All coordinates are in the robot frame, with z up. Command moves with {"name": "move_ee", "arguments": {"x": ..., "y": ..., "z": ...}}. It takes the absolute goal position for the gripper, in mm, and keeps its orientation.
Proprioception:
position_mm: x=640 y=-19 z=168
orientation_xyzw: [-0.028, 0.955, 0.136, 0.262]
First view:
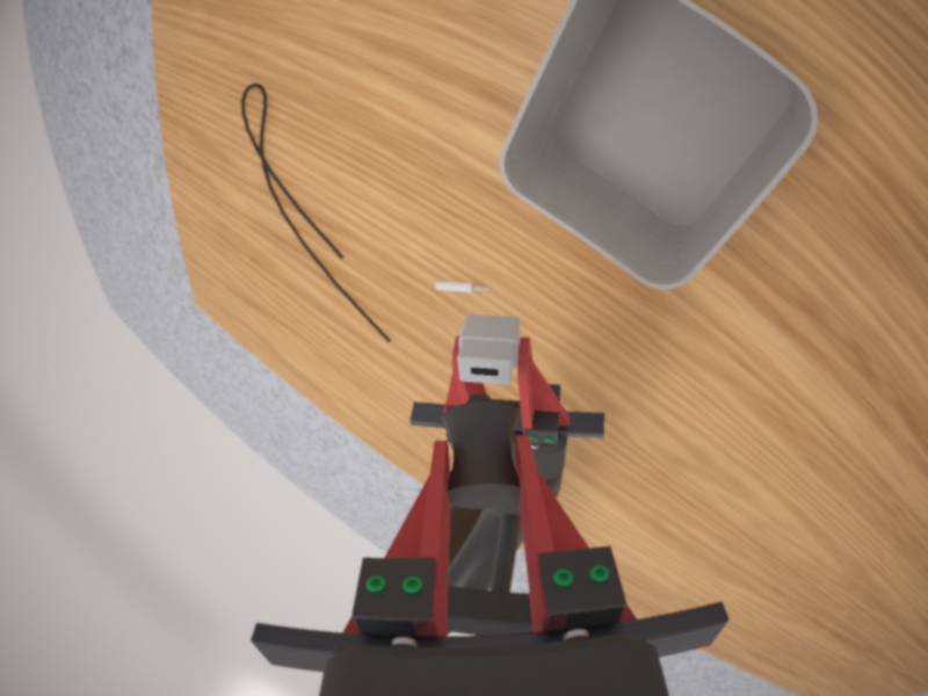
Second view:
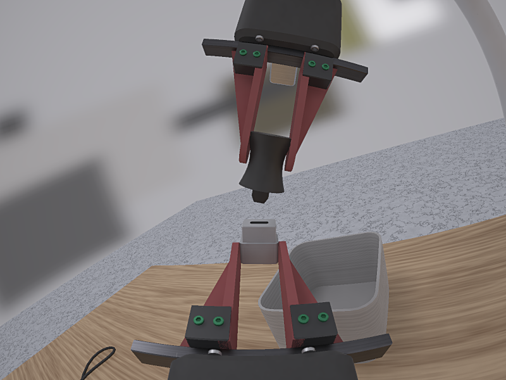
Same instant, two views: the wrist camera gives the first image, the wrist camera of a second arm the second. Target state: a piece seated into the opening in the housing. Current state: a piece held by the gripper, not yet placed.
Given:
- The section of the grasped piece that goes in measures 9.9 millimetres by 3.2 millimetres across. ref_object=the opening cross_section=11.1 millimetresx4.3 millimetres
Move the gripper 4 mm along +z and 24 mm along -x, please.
{"name": "move_ee", "arguments": {"x": 616, "y": -19, "z": 172}}
